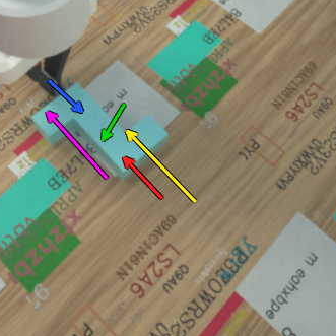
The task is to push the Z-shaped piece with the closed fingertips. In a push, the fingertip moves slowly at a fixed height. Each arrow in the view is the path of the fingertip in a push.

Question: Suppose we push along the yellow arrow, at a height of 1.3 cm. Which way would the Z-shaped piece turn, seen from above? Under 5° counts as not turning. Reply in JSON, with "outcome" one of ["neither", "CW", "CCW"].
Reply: {"outcome": "CCW"}
